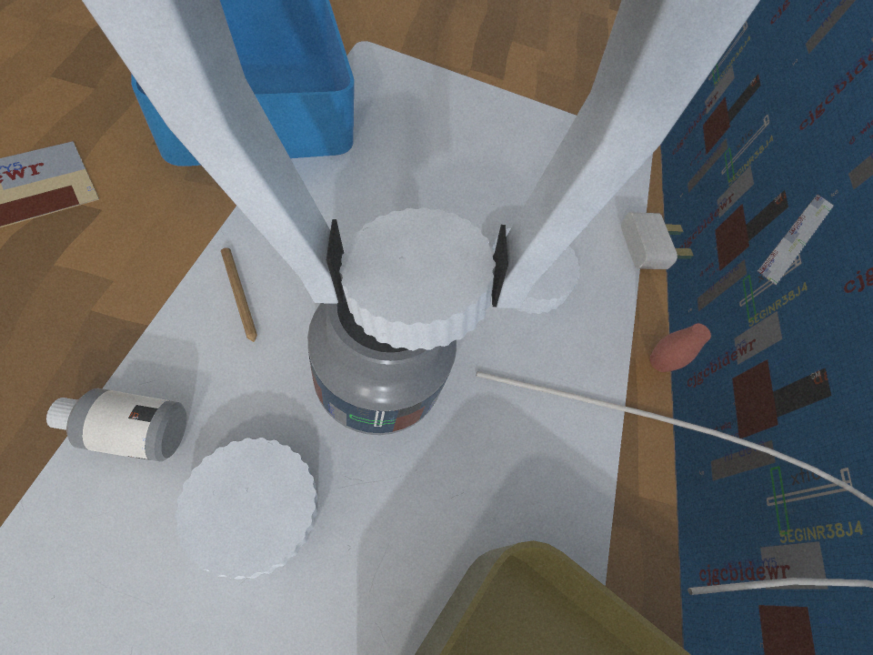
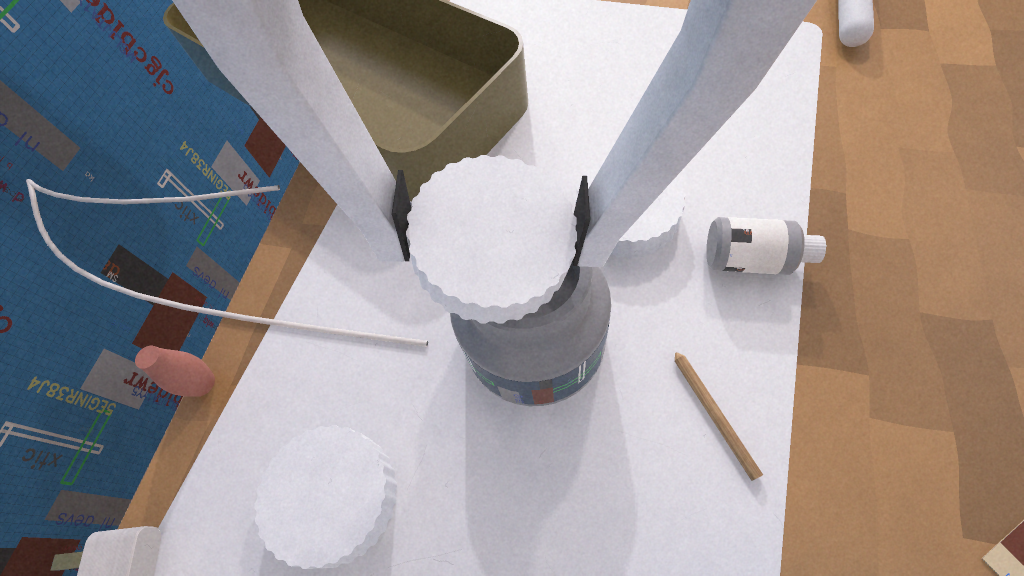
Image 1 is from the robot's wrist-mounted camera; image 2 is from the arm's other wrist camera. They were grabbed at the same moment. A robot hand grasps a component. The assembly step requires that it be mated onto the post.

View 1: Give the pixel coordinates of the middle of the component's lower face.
(419, 288)

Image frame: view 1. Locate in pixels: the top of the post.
(388, 306)

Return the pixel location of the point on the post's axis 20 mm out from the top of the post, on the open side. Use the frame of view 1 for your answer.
(392, 281)

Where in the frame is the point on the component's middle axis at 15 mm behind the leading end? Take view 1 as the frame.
(417, 264)

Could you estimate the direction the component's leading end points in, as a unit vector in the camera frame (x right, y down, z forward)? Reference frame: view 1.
[0.02, 0.56, 0.82]

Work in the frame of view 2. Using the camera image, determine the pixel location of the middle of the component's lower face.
(490, 248)

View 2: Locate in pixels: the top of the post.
(524, 268)

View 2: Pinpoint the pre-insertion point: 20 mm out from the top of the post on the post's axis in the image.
(520, 241)

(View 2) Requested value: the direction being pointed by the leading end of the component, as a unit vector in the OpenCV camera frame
[-0.09, 0.37, 0.92]

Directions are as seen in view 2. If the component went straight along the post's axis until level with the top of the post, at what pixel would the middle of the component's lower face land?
(496, 269)

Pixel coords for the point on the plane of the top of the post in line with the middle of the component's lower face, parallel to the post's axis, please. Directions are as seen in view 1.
(414, 309)

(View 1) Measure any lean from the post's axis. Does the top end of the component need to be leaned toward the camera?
Yes

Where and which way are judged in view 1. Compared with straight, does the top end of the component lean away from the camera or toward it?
away

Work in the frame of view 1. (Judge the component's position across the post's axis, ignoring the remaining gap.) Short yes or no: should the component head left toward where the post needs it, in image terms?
Yes

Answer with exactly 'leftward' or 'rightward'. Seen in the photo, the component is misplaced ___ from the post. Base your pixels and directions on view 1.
rightward

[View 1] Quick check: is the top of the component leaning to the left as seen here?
Yes.

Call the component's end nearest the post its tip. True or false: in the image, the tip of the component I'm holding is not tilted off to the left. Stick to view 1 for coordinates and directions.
True
